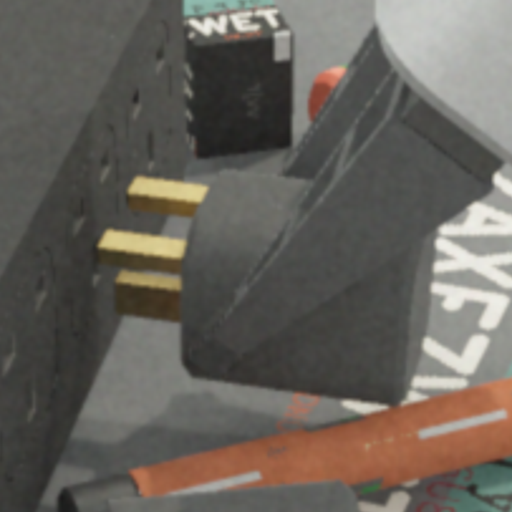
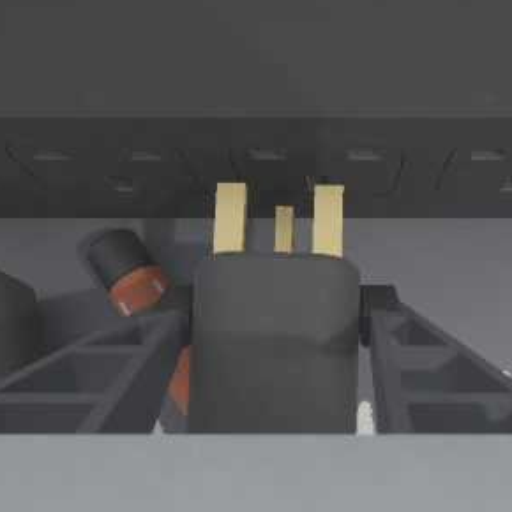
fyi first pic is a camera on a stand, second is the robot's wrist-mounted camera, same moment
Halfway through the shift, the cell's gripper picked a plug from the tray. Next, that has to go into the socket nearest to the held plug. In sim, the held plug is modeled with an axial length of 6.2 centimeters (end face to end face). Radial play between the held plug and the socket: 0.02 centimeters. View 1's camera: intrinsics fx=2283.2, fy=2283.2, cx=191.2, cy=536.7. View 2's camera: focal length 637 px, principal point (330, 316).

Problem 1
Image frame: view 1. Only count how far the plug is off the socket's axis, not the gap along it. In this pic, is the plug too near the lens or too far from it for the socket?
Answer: Too near
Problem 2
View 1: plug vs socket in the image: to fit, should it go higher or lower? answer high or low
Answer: high
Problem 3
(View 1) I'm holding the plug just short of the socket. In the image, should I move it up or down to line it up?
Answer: up
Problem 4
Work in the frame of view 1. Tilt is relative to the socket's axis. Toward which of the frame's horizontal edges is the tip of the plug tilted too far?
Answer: Toward the top edge
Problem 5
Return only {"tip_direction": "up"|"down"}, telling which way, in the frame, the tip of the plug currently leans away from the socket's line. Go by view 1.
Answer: {"tip_direction": "up"}
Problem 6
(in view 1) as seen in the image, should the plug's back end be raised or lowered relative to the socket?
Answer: it should be raised.
